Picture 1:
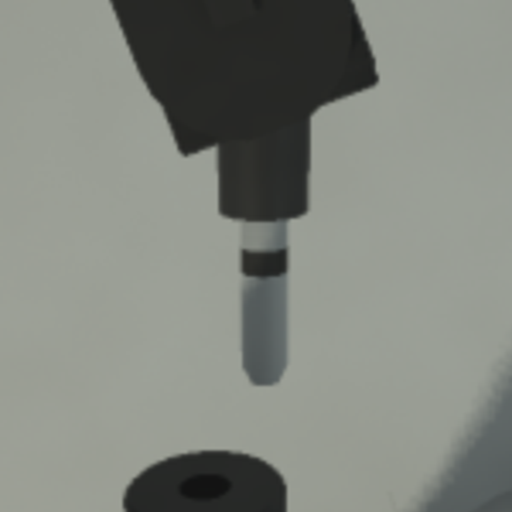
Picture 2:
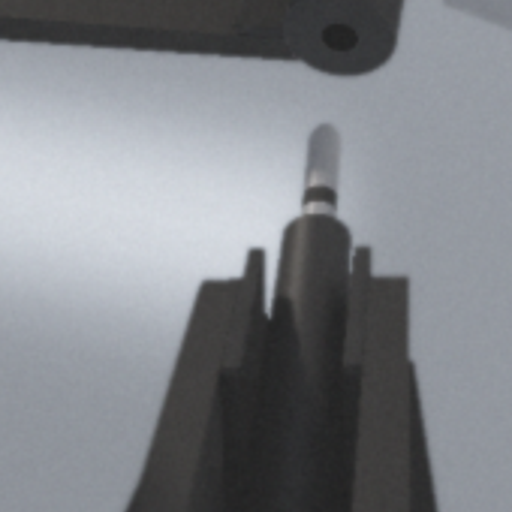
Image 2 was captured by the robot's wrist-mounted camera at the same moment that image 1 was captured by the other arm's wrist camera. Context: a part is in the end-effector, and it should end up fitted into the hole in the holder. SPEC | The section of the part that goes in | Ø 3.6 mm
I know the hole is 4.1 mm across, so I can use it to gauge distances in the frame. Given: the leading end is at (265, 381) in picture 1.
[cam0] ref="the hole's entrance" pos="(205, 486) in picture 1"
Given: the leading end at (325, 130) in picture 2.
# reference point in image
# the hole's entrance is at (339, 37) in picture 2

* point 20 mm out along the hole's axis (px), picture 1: (195, 239)
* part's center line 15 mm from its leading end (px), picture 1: (263, 186)
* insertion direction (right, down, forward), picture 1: [0.02, 0.98, 0.18]
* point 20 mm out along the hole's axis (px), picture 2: (306, 184)
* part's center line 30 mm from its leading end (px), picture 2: (302, 404)
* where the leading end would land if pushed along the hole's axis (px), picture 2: (339, 70)
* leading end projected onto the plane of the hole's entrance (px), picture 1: (268, 486)

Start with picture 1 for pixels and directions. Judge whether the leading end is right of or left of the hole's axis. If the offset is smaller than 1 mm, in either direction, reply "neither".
right

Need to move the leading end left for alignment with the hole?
yes

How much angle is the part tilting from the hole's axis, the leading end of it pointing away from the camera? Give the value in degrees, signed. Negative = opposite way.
-6

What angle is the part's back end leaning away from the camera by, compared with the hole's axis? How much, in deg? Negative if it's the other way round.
6

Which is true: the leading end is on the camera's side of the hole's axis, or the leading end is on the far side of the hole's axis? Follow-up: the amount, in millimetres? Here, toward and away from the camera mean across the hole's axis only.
camera's side, 0.6 mm

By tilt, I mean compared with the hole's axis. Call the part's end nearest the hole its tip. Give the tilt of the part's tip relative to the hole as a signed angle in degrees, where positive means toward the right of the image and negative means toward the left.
-2°

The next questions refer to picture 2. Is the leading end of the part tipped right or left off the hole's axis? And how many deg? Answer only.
left, 6 deg

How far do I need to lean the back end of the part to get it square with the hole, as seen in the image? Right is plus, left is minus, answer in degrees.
-6°
